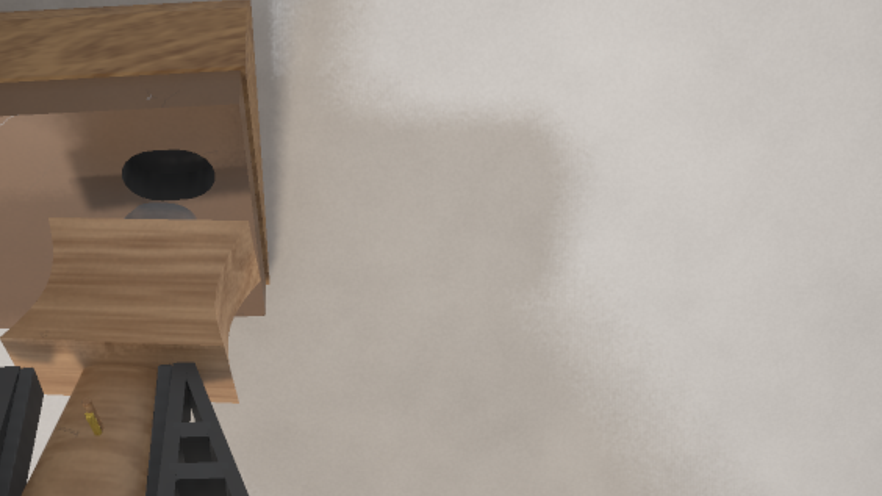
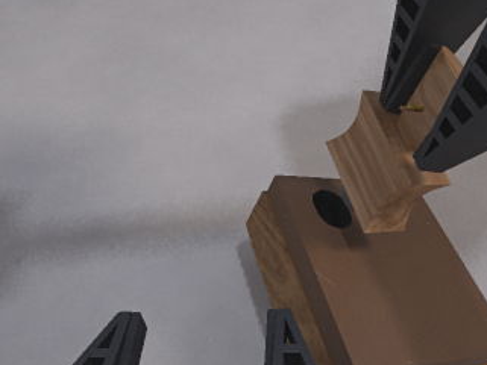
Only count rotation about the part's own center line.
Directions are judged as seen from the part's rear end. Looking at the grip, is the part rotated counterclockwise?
yes

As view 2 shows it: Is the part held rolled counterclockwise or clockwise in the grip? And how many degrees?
6° counterclockwise
